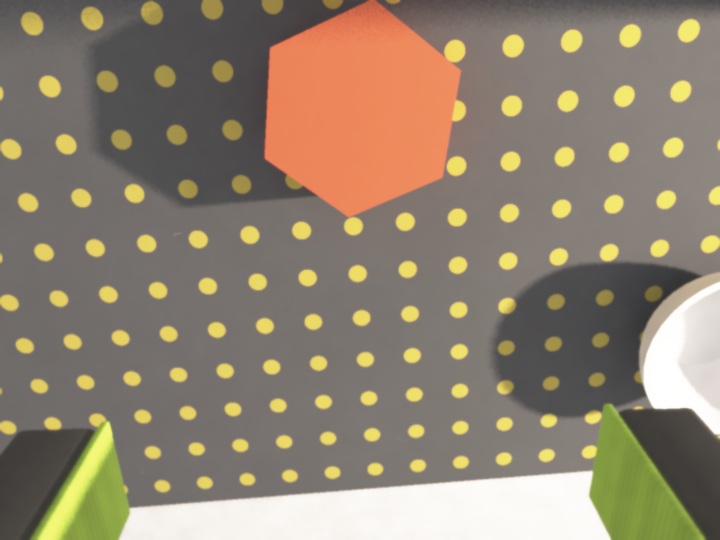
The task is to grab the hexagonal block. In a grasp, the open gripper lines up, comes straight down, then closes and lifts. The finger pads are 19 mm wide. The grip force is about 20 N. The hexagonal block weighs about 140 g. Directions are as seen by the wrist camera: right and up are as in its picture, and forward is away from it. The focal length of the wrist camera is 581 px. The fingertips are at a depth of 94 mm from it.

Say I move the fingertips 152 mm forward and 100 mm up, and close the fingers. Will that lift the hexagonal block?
Yes

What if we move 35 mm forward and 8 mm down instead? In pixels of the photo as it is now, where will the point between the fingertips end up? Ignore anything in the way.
(359, 445)

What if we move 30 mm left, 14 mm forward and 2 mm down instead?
(196, 445)

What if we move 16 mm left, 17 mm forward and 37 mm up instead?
(273, 239)

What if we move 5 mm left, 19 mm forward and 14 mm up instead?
(335, 358)
